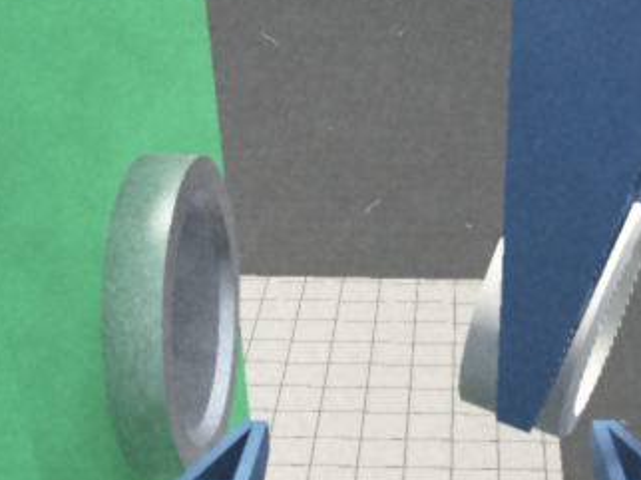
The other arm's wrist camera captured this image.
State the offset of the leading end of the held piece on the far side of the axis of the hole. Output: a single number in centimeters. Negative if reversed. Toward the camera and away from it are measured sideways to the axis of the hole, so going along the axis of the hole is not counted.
-2.22
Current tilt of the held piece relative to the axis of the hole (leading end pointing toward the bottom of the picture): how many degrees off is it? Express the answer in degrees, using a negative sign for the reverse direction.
-18
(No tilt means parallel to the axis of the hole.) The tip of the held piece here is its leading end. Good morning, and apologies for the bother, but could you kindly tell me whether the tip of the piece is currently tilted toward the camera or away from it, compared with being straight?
Away
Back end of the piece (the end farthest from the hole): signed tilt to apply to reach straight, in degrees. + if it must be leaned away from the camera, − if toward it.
11°
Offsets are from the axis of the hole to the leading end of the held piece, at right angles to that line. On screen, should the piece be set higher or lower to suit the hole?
lower
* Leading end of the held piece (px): (505, 289)
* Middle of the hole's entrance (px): (206, 319)
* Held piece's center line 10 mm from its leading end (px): (576, 315)
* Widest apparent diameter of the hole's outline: 230 px
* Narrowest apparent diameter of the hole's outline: 56 px
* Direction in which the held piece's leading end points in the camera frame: [-0.91, -0.36, 0.18]
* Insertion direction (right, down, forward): [-1.00, -0.04, 0.05]
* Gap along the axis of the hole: 4.53 cm
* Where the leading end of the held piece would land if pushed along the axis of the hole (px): (166, 276)
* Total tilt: 20°
